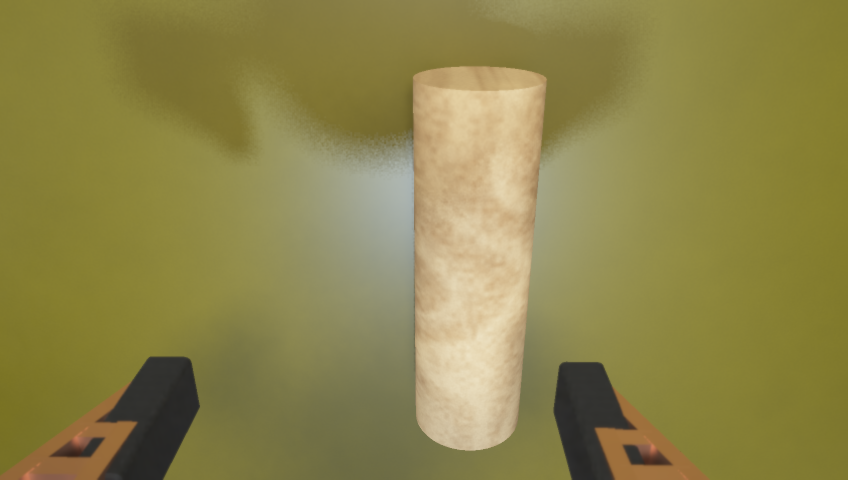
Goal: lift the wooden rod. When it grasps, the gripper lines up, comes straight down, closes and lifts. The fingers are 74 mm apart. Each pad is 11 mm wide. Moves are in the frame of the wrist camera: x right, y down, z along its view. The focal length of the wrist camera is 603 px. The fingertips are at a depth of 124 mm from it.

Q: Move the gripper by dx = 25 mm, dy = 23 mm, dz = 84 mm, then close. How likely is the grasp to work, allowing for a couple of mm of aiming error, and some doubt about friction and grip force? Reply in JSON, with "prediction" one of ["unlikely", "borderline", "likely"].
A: {"prediction": "likely"}

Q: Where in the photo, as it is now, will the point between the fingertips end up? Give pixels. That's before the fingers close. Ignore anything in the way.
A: [468, 394]

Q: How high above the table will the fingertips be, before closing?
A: 18 mm

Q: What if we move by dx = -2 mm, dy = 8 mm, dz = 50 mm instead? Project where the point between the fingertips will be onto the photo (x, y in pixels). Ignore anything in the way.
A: [381, 373]

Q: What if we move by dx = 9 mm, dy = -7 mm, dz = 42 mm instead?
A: [419, 323]

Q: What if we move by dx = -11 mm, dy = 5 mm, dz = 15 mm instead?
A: [335, 391]
